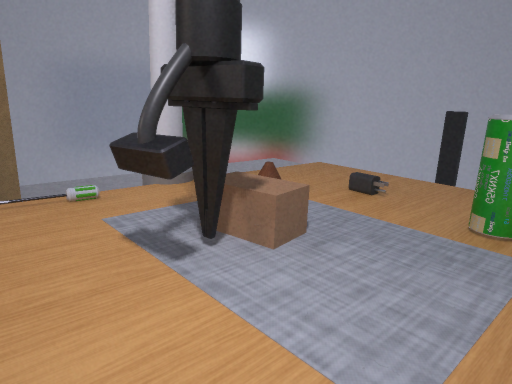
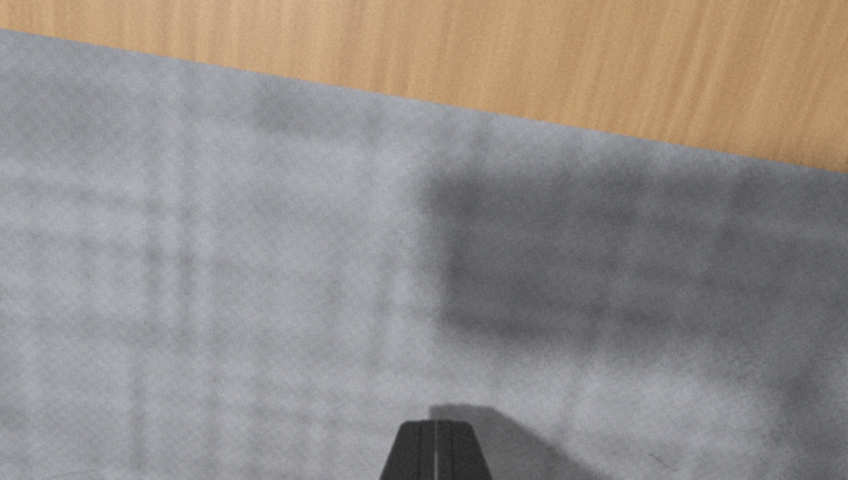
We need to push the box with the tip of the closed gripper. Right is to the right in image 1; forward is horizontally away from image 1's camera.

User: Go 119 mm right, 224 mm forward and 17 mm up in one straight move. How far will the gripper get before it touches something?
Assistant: About 34 mm
